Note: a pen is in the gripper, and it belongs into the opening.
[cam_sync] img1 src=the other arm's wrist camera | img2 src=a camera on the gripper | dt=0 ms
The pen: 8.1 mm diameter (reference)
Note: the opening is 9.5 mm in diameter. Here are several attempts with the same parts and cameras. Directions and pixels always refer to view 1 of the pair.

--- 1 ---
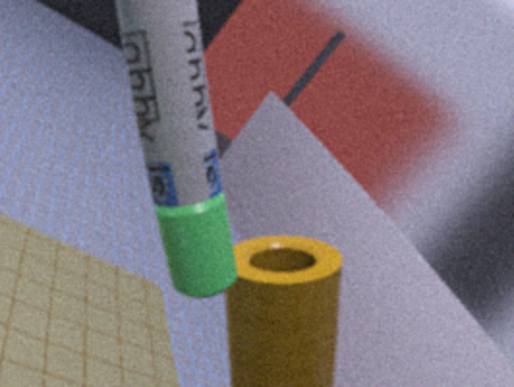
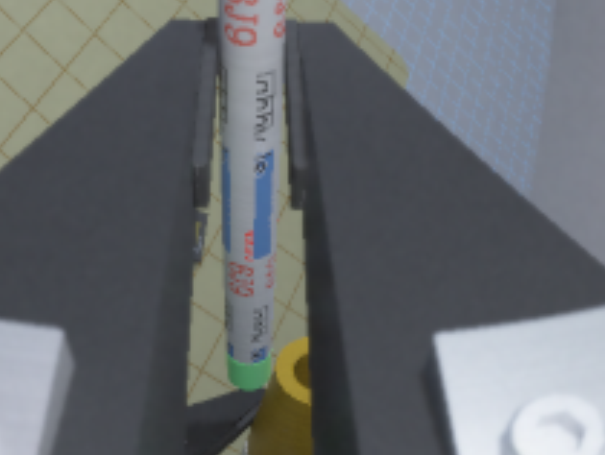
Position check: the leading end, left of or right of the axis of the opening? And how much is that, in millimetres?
10.0 mm left
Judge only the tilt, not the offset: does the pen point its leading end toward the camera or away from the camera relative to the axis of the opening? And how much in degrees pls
3° away
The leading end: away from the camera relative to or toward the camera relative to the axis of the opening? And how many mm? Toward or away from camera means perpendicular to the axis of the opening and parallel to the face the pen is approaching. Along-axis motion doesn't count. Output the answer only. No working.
9.4 mm toward

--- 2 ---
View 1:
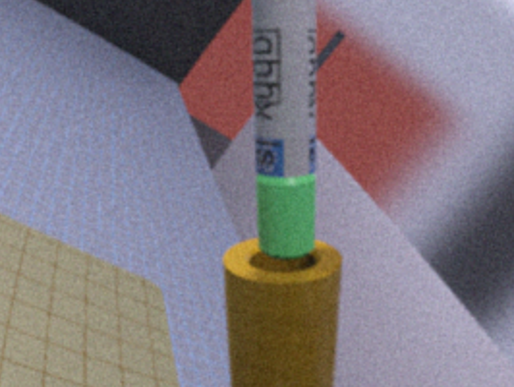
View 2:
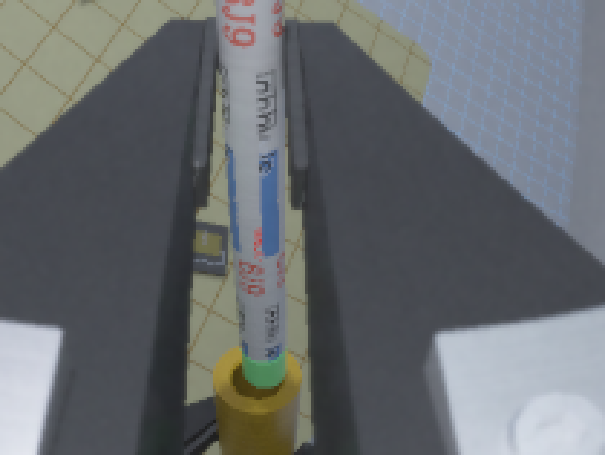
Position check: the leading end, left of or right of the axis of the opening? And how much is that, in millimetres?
0.6 mm right
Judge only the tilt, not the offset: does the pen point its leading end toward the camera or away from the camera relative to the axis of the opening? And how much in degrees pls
1° away
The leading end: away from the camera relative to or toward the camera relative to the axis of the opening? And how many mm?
1.5 mm away

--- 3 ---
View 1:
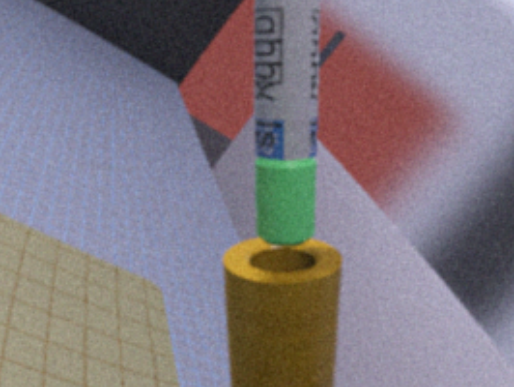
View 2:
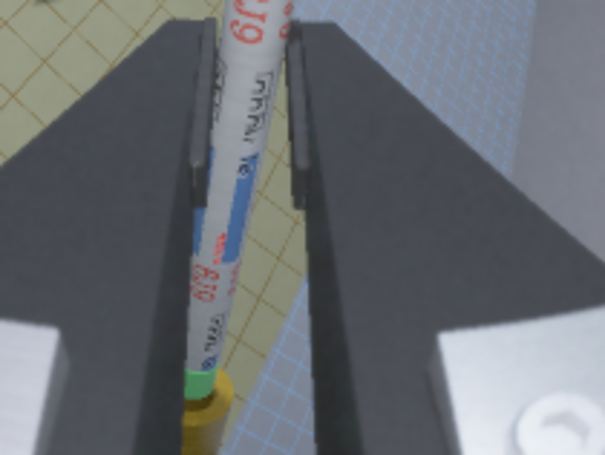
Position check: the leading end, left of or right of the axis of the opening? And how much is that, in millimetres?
0.4 mm right
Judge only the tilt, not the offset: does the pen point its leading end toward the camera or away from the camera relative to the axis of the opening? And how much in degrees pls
0°
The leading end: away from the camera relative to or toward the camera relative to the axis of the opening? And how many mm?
0.1 mm away

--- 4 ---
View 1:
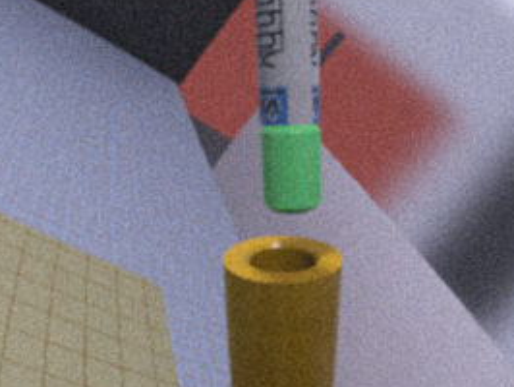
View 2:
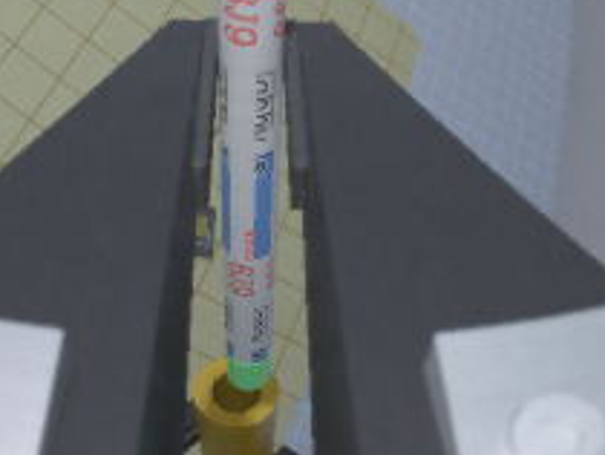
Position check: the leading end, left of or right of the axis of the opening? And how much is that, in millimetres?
1.4 mm right
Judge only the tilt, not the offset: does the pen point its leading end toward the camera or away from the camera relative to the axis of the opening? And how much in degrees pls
3° toward
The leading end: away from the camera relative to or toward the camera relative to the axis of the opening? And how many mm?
2.0 mm away
